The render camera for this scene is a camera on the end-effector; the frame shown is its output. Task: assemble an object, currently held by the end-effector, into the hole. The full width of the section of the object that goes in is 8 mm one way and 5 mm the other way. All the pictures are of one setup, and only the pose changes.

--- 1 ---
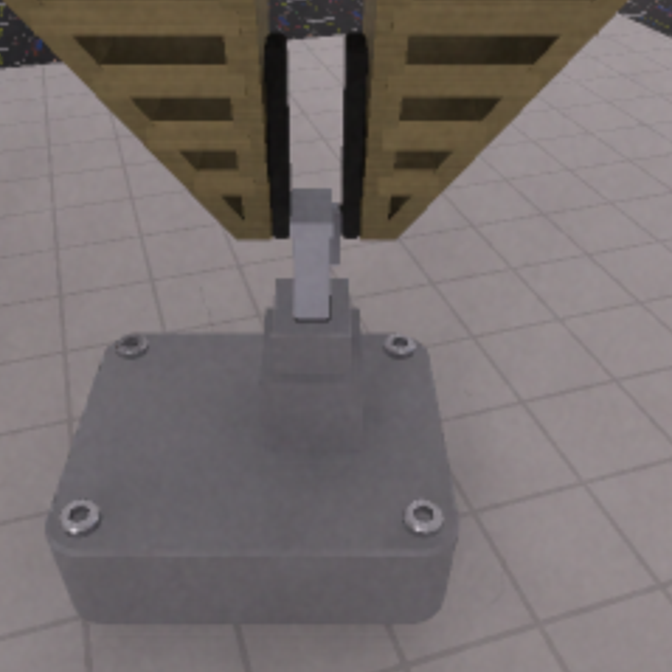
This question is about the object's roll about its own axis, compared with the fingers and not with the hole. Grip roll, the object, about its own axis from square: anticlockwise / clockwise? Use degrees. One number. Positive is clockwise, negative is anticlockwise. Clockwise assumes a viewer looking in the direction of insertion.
0

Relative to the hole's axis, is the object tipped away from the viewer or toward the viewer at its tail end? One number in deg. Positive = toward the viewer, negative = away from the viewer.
0
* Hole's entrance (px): (312, 304)
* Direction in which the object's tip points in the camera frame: [0.00, 0.76, 0.65]
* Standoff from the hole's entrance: 0.2 mm

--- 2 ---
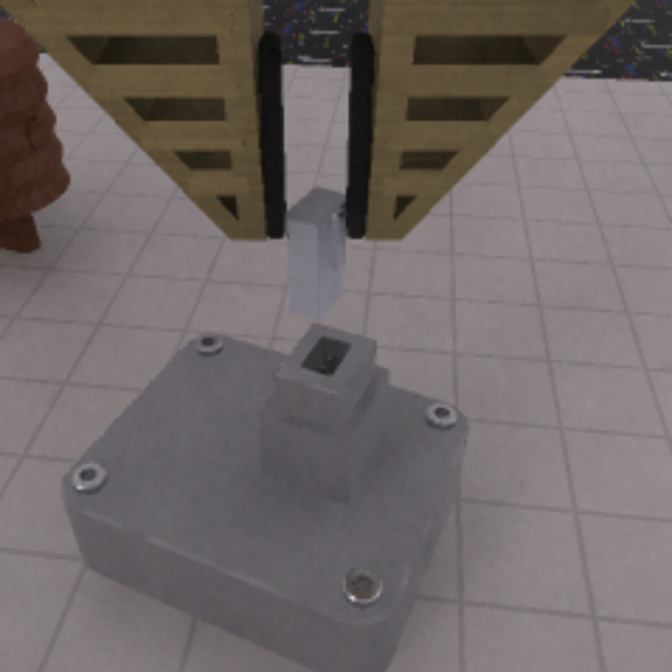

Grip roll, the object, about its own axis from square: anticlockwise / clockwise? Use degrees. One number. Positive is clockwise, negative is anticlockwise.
29

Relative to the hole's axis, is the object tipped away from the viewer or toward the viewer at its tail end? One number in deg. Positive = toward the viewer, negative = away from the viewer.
0
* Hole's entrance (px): (326, 355)
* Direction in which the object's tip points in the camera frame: [0.00, 0.76, 0.65]
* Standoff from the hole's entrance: 9.3 mm

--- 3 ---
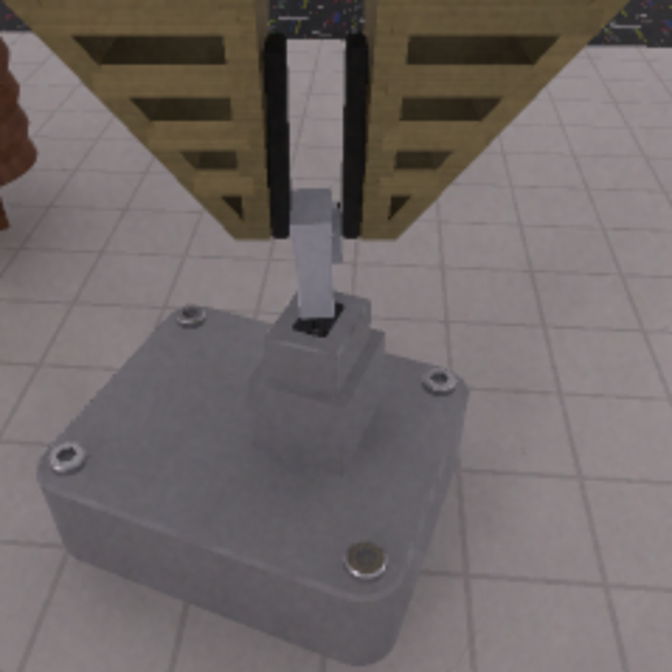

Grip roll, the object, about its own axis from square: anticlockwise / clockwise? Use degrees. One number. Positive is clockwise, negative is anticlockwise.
0

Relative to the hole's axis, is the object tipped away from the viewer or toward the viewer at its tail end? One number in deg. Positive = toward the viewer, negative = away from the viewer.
0
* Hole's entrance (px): (318, 316)
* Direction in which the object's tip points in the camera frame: [0.05, 0.75, 0.66]
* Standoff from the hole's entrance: 0.3 mm

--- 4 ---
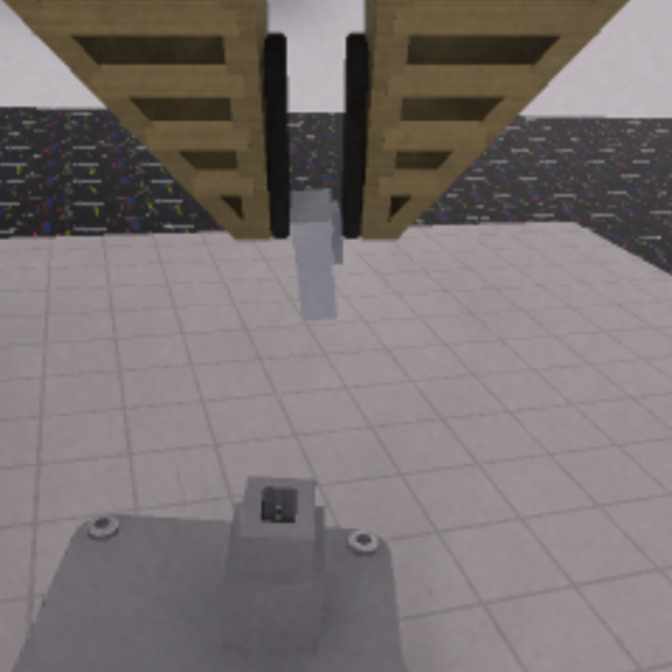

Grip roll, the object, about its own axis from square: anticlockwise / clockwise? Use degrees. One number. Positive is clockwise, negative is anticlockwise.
0

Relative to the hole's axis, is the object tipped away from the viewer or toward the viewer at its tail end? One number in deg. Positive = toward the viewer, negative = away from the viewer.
10
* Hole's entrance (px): (279, 504)
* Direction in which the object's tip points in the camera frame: [0.08, 0.78, 0.62]
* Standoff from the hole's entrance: 30.1 mm

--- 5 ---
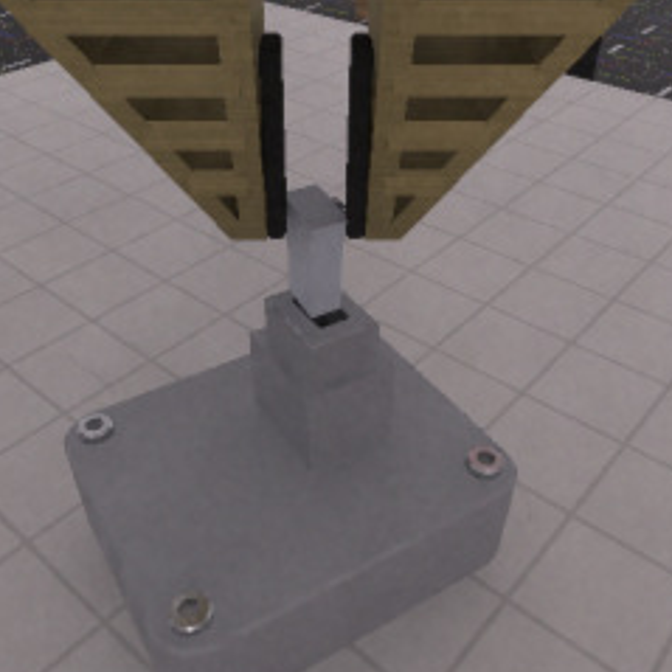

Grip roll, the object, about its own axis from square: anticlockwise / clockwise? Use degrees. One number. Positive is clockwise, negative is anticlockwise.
-27

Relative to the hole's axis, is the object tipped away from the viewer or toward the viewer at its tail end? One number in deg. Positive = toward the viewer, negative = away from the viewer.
6
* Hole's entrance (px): (320, 308)
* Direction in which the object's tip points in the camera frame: [-0.01, 0.70, 0.71]
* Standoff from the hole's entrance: 0.6 mm

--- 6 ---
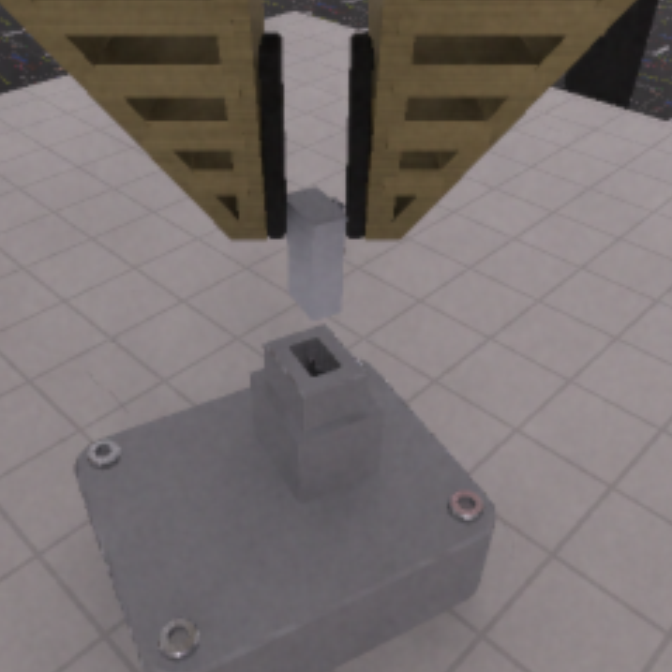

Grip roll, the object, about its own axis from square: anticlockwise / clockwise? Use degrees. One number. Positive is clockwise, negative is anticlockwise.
-28

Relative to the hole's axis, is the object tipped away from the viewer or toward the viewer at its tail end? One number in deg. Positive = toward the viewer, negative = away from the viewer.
0
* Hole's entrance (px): (314, 356)
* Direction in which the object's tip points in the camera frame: [0.00, 0.76, 0.65]
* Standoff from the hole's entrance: 10.3 mm

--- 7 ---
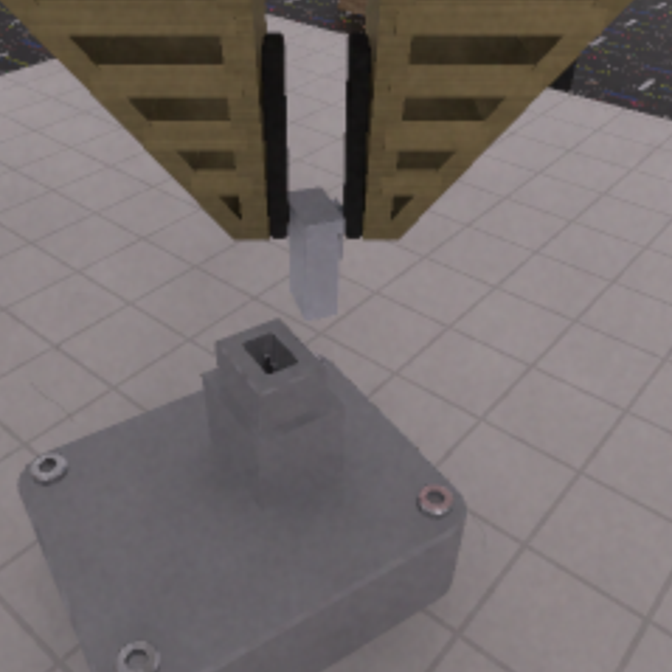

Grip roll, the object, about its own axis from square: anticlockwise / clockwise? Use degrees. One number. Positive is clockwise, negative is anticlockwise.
-18

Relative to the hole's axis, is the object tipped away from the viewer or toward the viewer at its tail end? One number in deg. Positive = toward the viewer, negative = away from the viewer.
0
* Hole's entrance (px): (269, 352)
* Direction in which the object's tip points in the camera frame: [0.00, 0.76, 0.65]
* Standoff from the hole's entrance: 5.8 mm

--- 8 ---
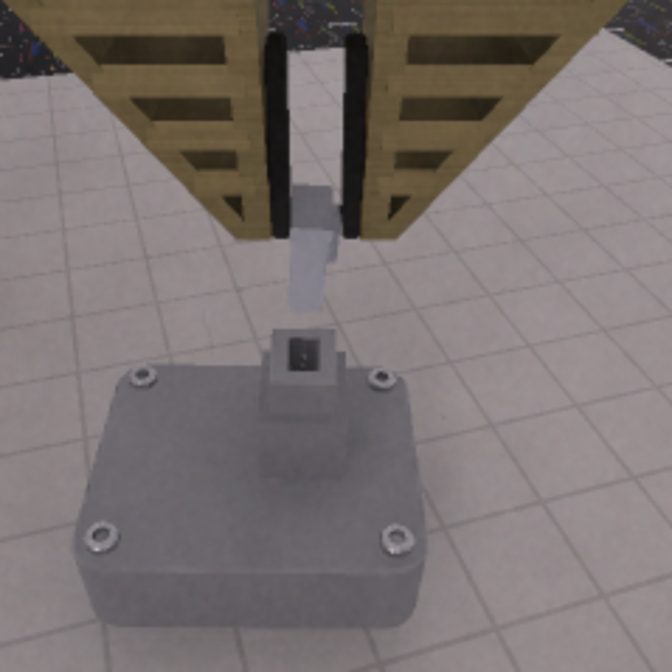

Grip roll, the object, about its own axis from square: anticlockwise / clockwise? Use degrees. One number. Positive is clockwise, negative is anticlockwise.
0

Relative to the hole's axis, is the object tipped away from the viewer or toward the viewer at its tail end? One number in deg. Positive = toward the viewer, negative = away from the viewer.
6
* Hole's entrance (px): (303, 354)
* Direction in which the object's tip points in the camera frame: [-0.07, 0.66, 0.75]
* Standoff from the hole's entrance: 16.7 mm
